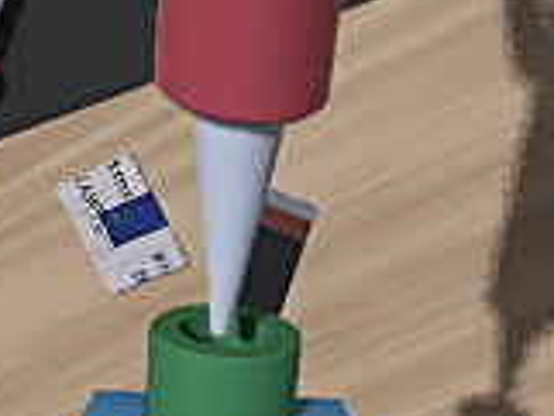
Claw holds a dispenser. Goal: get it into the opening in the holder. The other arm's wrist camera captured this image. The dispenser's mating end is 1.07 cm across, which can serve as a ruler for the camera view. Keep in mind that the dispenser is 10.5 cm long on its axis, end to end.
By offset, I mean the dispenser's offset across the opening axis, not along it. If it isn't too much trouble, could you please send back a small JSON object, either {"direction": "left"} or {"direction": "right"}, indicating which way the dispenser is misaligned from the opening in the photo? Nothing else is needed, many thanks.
{"direction": "left"}

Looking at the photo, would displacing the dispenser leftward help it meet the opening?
No

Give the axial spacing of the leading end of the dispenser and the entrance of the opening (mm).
1 mm

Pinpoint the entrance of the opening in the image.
(225, 329)

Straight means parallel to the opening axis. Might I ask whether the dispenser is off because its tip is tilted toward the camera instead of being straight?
No

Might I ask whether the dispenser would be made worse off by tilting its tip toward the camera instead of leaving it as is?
No

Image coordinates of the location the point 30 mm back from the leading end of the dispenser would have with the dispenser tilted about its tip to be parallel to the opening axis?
(238, 59)

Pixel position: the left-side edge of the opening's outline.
(178, 325)

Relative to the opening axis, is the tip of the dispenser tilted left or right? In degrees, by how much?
Left, 1 degree

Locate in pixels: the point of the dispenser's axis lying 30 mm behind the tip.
(243, 71)

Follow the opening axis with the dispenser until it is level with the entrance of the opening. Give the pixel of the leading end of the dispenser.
(219, 339)

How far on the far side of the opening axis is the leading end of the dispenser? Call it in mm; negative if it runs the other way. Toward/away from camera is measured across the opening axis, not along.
-4

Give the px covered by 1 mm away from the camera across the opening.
3.0

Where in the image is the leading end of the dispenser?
(219, 330)

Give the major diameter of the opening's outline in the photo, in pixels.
95 px

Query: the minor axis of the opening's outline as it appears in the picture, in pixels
34 px

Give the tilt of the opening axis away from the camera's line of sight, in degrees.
69 degrees

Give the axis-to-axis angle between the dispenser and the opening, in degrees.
8 degrees
